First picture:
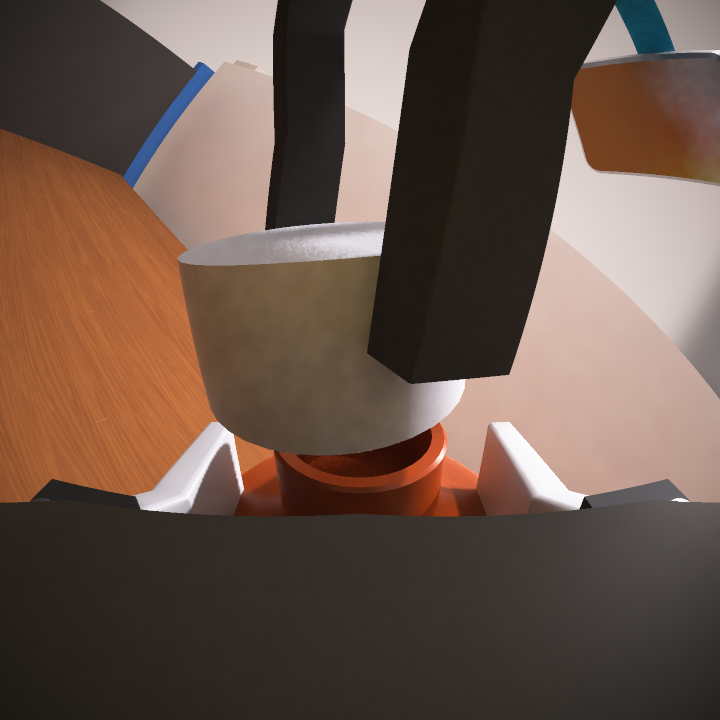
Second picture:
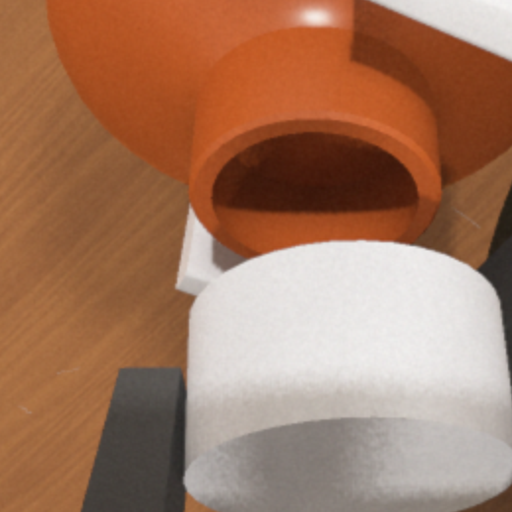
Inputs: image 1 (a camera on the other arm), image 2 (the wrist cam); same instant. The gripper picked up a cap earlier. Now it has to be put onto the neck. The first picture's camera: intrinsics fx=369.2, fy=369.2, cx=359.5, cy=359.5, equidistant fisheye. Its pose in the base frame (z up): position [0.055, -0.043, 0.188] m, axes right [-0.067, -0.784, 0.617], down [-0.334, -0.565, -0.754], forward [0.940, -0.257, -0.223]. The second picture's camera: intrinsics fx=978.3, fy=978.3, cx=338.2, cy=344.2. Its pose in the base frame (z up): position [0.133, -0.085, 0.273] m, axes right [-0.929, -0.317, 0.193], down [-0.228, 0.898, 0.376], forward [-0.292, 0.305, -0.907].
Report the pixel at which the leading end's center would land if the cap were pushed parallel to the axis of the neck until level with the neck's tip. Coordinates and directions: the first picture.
(338,449)

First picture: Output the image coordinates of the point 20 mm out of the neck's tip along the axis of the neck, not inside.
(359,310)

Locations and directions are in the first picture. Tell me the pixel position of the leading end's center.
(335,373)

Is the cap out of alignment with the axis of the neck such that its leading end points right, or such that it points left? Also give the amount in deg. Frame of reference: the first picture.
Right, 2°

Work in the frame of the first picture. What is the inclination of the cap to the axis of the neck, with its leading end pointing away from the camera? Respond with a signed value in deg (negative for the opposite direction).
3

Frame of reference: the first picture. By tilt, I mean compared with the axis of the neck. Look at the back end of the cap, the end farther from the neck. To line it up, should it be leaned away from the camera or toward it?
Away

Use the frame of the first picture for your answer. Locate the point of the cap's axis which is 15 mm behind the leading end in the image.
(327,262)

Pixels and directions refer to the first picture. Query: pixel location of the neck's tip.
(359,430)

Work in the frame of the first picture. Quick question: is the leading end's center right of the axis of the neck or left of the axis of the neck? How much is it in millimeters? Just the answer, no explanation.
Left, 3 mm

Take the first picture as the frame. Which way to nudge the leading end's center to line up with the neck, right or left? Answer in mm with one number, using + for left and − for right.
-3

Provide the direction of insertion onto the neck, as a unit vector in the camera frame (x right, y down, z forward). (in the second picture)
[0.00, -0.86, 0.50]

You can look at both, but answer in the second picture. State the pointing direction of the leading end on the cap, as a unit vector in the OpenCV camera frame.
[-0.04, -0.89, 0.45]

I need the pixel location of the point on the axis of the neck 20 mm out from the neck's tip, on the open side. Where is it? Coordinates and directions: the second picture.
(313,357)

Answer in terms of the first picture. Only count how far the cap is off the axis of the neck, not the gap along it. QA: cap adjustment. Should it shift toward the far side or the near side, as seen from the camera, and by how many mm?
Far side, 5 mm

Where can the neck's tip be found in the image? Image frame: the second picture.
(315,203)

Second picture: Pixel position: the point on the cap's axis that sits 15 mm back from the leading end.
(350,449)

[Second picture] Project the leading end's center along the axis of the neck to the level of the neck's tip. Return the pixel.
(344,231)

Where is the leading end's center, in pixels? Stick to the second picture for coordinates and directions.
(344,323)

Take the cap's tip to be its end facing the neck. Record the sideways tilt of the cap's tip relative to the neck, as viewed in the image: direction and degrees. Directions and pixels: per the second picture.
Left, 2°

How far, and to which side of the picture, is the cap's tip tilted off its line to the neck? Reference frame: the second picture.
2° to the left

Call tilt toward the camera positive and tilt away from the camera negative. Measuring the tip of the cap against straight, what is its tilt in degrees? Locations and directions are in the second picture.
+4°

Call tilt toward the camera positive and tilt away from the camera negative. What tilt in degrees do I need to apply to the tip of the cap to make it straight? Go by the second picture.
-4°
